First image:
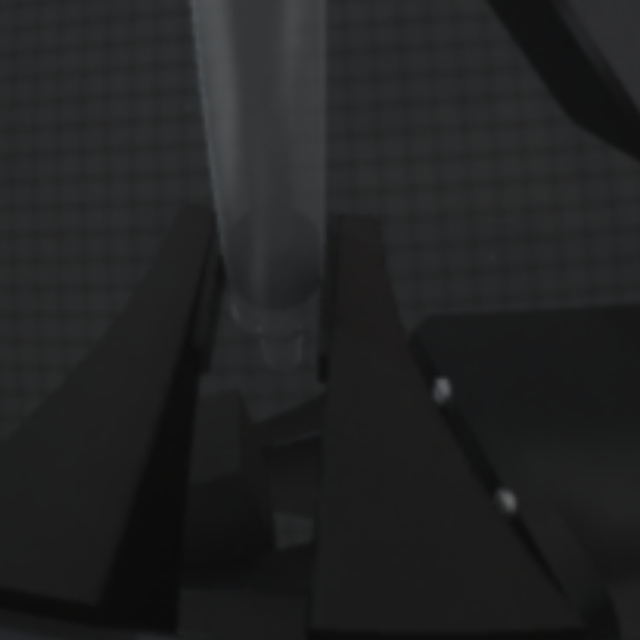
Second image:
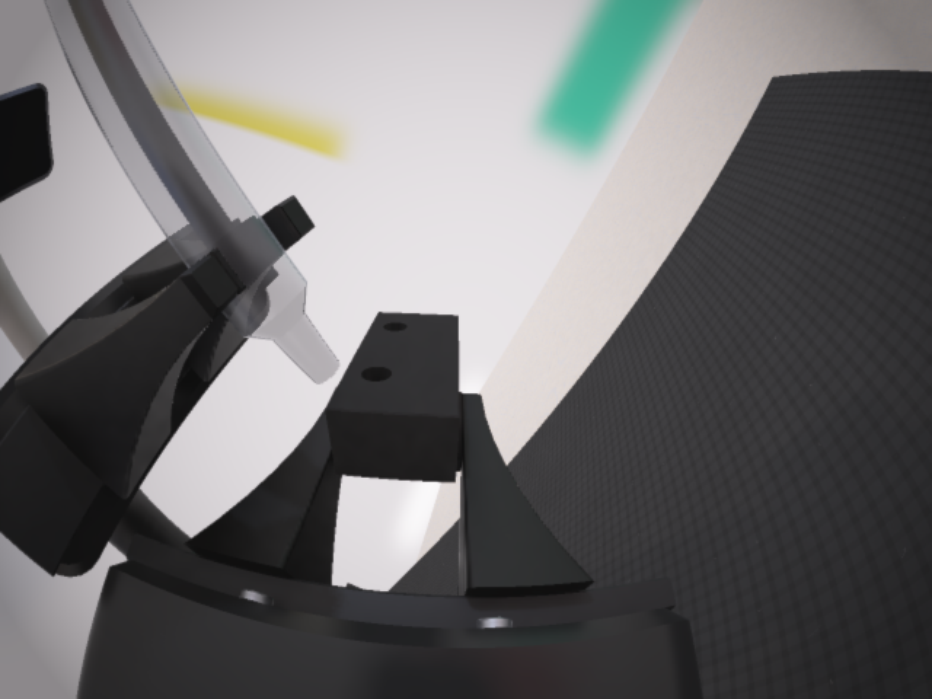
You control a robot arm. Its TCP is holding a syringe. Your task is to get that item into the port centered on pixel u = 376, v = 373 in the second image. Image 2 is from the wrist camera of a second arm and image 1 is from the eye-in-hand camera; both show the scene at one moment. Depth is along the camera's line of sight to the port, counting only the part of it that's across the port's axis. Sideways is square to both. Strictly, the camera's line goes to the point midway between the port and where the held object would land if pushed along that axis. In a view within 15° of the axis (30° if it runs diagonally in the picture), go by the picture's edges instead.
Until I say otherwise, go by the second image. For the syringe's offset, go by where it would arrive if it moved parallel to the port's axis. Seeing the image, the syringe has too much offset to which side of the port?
The left
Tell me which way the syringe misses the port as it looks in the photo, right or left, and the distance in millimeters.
Left, 8.1 millimeters
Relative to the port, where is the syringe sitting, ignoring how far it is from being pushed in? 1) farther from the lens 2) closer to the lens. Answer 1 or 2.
2
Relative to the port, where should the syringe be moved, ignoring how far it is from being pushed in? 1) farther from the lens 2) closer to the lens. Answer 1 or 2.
1
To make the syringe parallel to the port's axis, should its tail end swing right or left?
Right
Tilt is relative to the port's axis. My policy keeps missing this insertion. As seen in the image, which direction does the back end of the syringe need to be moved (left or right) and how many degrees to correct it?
Right, 32 degrees
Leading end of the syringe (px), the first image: (283, 356)
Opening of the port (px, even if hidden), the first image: (147, 465)
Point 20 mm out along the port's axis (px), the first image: (97, 338)
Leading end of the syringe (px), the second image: (327, 372)
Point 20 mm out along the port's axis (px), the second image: (373, 277)
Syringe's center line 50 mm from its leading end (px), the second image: (123, 81)
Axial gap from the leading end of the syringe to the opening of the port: 12.3 mm
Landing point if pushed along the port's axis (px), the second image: (337, 442)
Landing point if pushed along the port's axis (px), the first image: (308, 434)
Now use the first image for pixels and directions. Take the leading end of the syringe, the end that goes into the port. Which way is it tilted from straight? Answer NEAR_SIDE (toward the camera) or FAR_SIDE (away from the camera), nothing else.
FAR_SIDE
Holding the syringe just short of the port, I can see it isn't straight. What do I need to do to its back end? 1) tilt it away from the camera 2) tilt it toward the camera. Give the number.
1
